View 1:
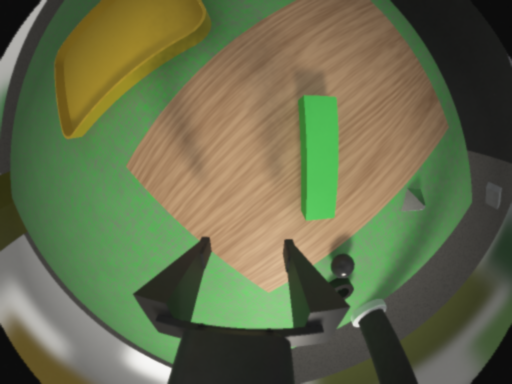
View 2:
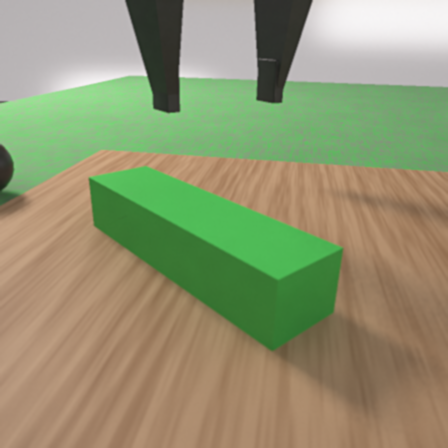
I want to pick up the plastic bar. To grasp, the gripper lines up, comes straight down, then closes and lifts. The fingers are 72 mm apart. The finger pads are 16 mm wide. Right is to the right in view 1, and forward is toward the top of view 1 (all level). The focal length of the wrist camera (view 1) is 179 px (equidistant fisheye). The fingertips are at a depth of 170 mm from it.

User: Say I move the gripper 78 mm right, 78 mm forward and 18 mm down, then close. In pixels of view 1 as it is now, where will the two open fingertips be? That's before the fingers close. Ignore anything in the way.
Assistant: [292, 162] and [359, 167]

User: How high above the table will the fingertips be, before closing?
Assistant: 36 mm

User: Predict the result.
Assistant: The fingers miss it, and close on air.

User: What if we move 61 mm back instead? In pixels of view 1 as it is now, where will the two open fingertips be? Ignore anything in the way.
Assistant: [218, 285] and [278, 287]

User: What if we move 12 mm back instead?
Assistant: [212, 254] and [282, 256]

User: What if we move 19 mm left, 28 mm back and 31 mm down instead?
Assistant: [204, 247] and [262, 250]
